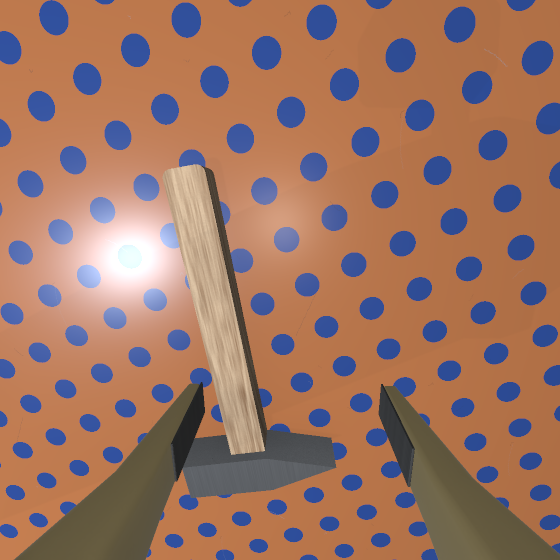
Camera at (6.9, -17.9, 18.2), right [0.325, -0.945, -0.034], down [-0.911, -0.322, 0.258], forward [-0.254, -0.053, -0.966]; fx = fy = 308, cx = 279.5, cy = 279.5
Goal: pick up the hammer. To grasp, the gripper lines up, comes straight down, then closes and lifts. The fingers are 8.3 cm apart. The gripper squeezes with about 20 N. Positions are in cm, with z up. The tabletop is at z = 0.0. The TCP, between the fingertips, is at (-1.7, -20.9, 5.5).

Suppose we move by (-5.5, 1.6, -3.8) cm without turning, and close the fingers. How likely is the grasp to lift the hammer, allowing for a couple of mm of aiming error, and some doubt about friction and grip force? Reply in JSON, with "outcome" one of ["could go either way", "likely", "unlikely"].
{"outcome": "could go either way"}

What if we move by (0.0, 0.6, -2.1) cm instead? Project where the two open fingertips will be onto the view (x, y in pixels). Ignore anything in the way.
(204, 369) and (359, 371)

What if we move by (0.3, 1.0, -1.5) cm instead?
(194, 369) and (355, 370)

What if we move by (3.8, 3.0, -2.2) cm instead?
(177, 292) and (341, 292)
